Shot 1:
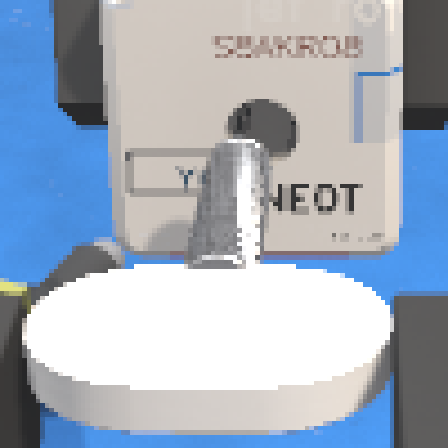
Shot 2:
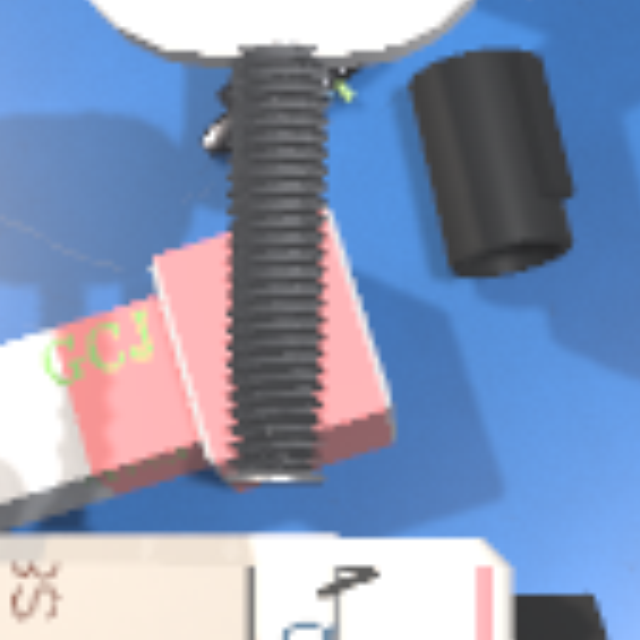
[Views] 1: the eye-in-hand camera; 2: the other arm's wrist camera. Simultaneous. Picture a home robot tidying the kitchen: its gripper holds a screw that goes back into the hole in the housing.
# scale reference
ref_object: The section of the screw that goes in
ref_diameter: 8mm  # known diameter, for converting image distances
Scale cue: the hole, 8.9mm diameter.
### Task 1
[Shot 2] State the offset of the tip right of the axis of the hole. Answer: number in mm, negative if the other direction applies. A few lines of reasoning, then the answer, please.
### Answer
Tip at [274, 482], hole at [239, 549]
Gap along the axis ≈ 5.1 mm
Pushed straight in, it lands at [274, 550]
Its miss has a component of 35.3 px right
Scale that way ≈ 13.55 px/mm
Offset = 35.3 / 13.55 = 2.6 mm
Answer: 2.6
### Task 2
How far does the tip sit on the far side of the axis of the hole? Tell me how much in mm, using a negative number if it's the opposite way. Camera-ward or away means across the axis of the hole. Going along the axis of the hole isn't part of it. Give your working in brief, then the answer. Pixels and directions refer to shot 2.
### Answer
Shot 2: tip at [274, 482], hole at [239, 549]
Shot 1: tip at [240, 166], hole at [262, 132]
Let g be the gap along the axis, d the offset away from shot 2's camera, and s the offset to the right in shot 2
s ≈ 2.6 mm
In shot 2 it looks 5.0 mm out along the axis: 1.0 g - 0.05 d = 5.0
In shot 1 it looks 4.4 mm out along the axis: 0.4 g + 0.89 d + 0.21 s = 4.4
Solving: g = 5.1 mm, d = 2.0 mm
Answer: 2.0
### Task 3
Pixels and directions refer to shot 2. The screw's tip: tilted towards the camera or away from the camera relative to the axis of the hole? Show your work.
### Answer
Tip at [274, 482]
30 mm back along its center line: [279, 89]
If it were straight, that would be at [280, 94]
The difference has a component of 5.4 px towards the camera
At about 3.72 px/mm, that's 5.4 / 3.72 = 1.5 mm
Its tail end leans asin(1.5 / 30) = 3° that way, so its tip points away from the camera
Answer: Away
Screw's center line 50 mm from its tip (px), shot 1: [202, 376]
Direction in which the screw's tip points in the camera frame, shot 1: [-0.02, -0.33, 0.94]
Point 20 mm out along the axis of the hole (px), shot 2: [242, 280]
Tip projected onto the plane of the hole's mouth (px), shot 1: [242, 149]
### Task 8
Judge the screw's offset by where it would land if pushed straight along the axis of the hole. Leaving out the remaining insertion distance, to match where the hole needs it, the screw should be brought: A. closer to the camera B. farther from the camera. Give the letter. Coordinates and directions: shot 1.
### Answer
A
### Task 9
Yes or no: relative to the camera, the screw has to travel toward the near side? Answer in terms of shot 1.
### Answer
Yes
